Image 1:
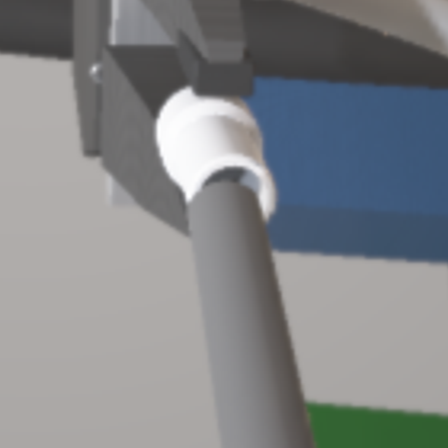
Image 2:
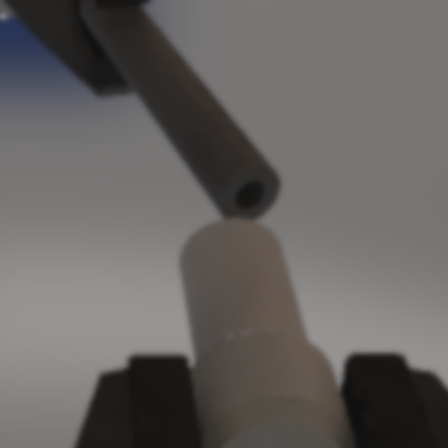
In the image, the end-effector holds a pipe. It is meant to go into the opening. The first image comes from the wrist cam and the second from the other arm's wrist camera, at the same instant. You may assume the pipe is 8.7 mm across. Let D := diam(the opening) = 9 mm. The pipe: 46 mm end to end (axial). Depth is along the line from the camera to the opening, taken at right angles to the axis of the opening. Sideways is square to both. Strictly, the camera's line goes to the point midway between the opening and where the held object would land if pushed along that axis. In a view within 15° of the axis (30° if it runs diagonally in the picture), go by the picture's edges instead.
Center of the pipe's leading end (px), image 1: (224, 208)
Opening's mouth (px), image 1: (233, 198)
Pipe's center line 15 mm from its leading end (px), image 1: (243, 314)
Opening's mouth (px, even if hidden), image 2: (230, 256)
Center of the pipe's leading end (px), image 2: (250, 195)
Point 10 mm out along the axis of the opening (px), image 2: (216, 190)
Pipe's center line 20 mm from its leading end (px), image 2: (177, 98)
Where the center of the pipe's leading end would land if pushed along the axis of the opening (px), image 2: (273, 283)
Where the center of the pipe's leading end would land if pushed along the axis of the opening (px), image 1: (205, 161)

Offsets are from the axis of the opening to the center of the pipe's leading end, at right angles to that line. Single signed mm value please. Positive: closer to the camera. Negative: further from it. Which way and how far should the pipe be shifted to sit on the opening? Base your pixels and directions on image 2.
4.9

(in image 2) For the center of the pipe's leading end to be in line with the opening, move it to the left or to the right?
Left

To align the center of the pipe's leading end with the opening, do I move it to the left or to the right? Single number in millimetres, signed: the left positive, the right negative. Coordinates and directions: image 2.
3.8

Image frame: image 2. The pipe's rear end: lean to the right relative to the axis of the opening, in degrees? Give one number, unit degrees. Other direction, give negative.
-18.8

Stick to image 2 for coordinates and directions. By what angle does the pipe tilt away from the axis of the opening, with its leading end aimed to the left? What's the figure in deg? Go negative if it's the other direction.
-18.8

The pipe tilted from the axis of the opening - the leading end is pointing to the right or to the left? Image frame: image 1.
Right

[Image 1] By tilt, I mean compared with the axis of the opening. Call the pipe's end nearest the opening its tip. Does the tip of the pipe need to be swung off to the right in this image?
No.
